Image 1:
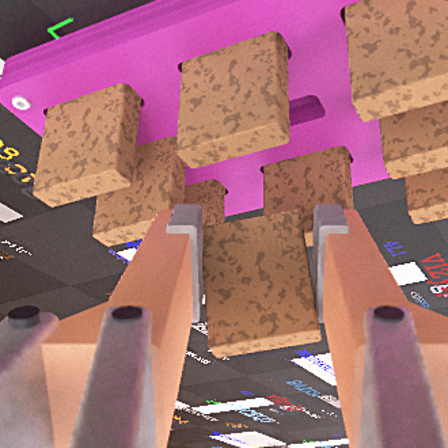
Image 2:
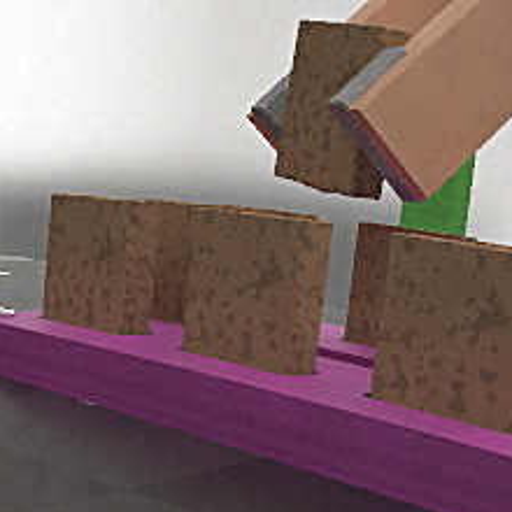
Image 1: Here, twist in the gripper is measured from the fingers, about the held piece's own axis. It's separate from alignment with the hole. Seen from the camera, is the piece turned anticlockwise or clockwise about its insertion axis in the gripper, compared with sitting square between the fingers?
Anticlockwise

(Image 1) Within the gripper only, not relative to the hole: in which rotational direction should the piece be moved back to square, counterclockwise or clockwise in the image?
Clockwise

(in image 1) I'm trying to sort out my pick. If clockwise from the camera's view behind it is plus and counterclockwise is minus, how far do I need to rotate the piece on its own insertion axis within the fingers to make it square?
10°

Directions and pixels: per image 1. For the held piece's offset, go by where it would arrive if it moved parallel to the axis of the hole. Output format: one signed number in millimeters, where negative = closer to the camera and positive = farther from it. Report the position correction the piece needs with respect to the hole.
-2.3

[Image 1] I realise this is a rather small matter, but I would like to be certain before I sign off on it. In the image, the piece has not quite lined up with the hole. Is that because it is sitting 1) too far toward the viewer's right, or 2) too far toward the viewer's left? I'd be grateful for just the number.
2

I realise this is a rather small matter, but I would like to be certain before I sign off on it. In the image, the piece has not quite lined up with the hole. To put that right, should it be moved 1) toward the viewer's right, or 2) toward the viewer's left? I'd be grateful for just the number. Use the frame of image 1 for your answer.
1

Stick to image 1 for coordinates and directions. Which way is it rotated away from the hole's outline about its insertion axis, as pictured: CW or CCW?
CW

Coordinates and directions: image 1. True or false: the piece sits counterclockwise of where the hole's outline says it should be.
False.

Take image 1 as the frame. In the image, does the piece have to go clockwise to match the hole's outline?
No.

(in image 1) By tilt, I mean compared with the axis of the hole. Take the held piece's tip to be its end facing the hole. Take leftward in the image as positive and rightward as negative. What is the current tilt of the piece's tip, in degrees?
6°
